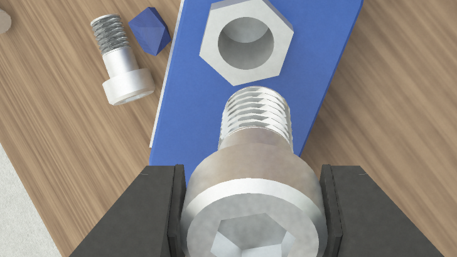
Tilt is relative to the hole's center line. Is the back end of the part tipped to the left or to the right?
left
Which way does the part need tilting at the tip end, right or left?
Left
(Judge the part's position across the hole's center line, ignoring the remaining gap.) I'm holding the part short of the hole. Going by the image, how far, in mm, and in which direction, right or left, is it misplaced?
1.9 mm, right
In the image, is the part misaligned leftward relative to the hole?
No
